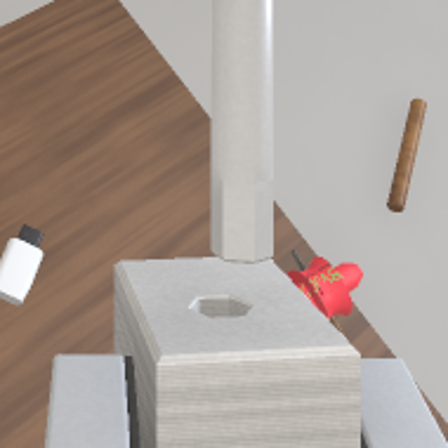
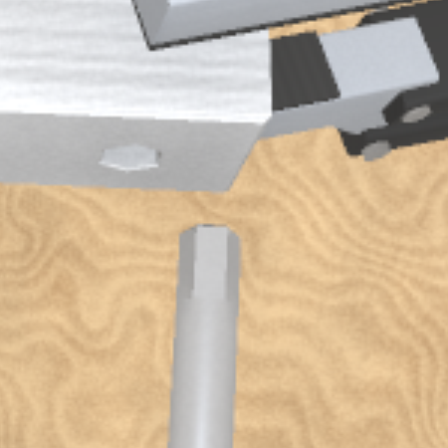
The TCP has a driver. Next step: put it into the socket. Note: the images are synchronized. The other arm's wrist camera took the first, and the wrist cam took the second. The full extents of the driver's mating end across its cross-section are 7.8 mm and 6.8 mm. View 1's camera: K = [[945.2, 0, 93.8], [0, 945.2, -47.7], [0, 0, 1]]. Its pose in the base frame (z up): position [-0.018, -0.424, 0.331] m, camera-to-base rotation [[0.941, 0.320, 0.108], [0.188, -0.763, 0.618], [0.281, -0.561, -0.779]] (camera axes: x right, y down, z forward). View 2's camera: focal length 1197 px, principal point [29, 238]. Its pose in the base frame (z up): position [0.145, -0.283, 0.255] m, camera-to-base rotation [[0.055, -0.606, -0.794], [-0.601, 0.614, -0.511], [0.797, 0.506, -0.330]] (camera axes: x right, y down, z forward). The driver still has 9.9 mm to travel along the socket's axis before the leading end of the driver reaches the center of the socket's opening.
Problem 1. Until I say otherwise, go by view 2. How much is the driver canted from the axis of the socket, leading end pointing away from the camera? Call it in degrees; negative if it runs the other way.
2
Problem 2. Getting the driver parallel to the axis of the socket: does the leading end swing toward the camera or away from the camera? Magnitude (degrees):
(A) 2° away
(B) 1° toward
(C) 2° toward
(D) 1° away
C
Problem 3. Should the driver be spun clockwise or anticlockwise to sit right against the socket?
anticlockwise
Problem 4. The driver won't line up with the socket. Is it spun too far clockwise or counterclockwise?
It's spun 23° too far clockwise.
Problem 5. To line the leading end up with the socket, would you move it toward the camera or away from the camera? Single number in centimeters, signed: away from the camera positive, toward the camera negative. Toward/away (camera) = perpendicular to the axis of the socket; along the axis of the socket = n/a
-0.1
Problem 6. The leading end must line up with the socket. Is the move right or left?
left
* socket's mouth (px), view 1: [220, 305]
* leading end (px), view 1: [241, 257]
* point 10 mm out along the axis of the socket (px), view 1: [220, 232]
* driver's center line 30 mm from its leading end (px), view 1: [242, 19]
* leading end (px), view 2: [210, 232]
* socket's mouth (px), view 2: [131, 158]
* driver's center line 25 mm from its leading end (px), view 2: [201, 424]
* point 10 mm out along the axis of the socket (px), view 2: [131, 230]
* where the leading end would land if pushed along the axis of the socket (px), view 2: [209, 161]
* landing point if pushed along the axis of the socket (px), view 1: [241, 335]
